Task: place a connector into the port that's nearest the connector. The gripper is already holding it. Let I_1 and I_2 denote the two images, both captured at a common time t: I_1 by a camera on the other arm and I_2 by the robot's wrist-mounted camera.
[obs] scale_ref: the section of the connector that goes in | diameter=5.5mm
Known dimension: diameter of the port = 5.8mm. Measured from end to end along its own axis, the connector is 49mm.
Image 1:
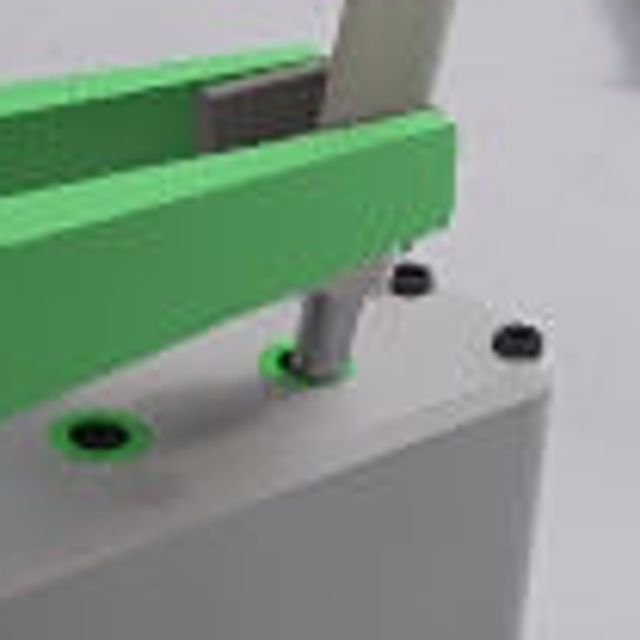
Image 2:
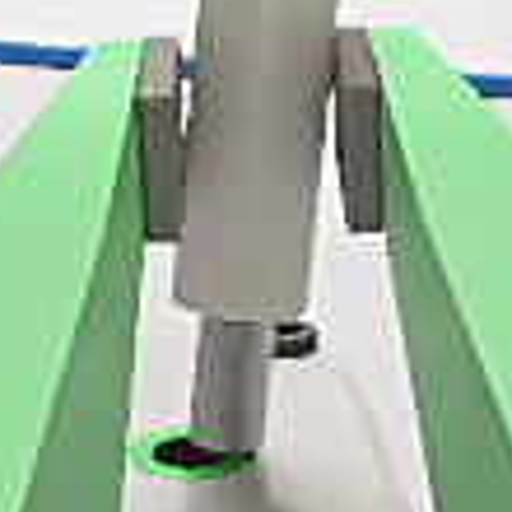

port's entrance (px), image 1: [306, 362]
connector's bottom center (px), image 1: [317, 371]
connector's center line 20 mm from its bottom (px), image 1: [358, 188]
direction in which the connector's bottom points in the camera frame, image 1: [-0.19, 0.81, 0.56]
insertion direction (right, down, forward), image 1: [-0.07, 0.84, 0.54]
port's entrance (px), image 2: [191, 452]
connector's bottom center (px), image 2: [225, 449]
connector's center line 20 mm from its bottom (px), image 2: [251, 179]
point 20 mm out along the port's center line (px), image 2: [187, 188]
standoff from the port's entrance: 0.4 mm
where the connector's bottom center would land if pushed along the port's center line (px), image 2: [225, 454]
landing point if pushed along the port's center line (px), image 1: [316, 374]

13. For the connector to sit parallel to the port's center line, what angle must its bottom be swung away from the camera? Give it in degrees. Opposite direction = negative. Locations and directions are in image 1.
-2

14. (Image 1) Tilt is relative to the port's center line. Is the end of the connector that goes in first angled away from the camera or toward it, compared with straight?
away

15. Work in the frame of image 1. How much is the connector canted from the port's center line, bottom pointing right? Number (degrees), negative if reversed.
-7

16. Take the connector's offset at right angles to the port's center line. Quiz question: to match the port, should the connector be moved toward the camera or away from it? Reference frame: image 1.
Away from it

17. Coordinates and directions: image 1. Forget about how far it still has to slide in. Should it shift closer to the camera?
No
